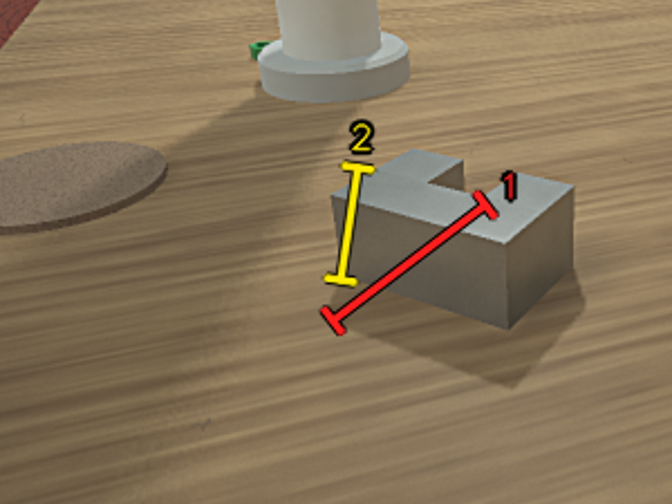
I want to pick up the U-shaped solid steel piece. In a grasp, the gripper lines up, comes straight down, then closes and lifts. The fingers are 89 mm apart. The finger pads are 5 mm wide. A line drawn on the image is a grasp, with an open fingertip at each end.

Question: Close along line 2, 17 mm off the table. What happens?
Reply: It slips out as the fingers close.
